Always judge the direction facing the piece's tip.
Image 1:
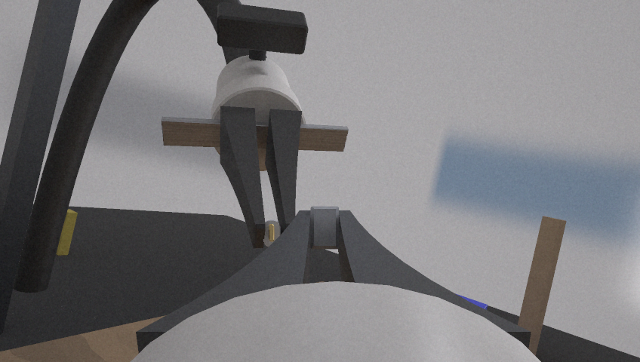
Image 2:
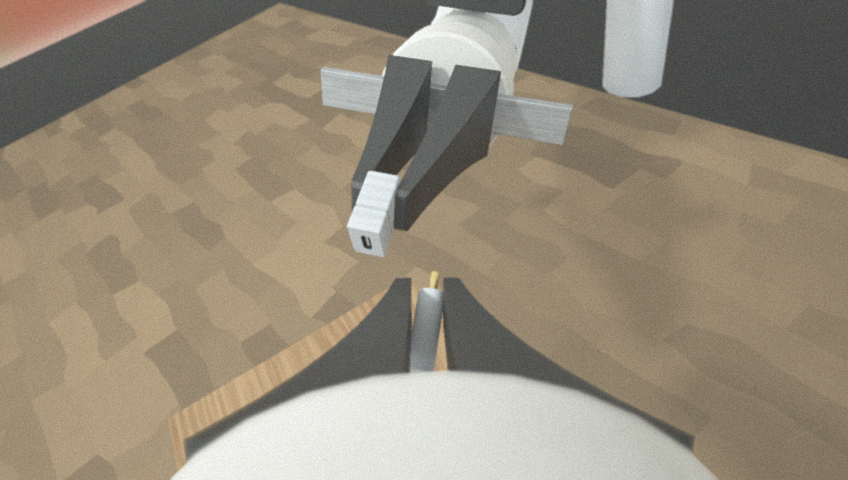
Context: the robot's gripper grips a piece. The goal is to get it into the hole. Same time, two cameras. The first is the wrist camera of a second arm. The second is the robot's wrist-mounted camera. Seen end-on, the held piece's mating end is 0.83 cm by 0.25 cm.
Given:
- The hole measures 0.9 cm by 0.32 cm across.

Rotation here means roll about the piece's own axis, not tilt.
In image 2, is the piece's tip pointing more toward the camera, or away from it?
away
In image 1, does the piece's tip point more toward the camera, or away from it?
toward
